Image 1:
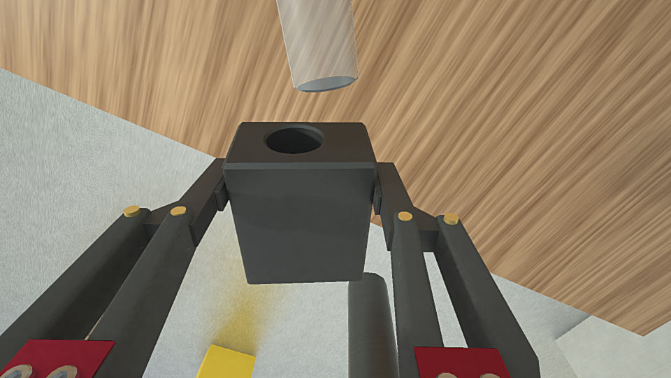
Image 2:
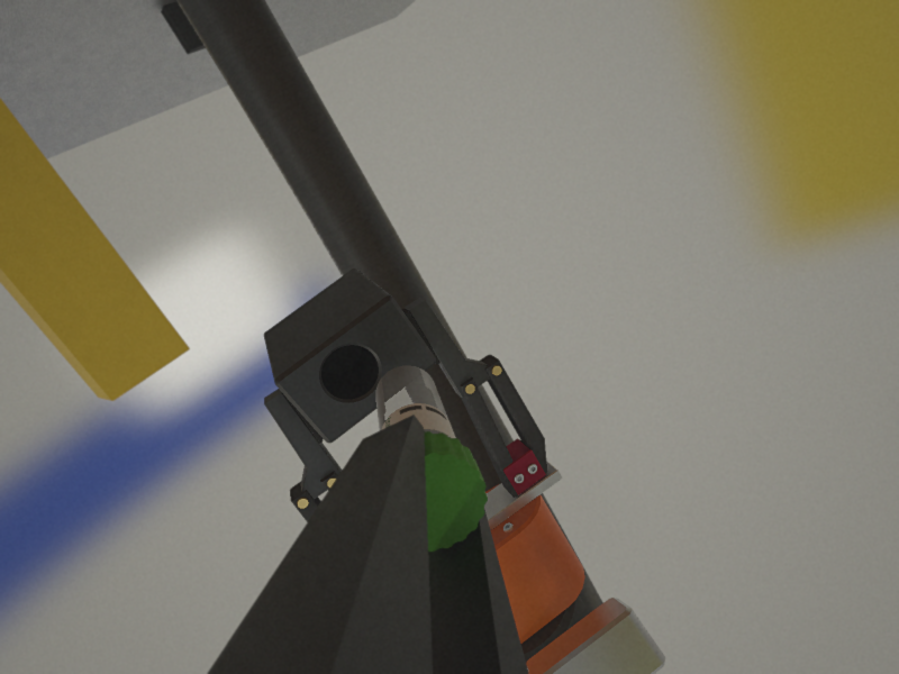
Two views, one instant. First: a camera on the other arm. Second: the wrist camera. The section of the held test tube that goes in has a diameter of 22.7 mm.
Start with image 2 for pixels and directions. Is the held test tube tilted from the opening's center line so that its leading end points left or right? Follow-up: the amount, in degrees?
11° right

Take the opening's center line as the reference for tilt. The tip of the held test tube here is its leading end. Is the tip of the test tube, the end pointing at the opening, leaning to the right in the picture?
Yes
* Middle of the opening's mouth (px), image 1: [294, 137]
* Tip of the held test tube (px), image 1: [326, 83]
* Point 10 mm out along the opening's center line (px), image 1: [293, 115]
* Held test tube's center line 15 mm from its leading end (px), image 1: [319, 36]
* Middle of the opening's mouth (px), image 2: [351, 373]
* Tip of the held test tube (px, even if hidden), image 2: [405, 393]
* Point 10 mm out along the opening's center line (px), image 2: [356, 381]
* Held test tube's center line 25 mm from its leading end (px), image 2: [412, 421]
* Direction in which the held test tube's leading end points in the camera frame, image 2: [-0.16, -0.28, 0.95]
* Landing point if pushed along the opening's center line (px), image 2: [388, 370]
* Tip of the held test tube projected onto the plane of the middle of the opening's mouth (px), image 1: [325, 148]

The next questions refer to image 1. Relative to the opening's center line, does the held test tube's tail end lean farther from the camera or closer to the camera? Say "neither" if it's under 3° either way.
Farther

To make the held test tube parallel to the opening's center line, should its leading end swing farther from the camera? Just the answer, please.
Yes
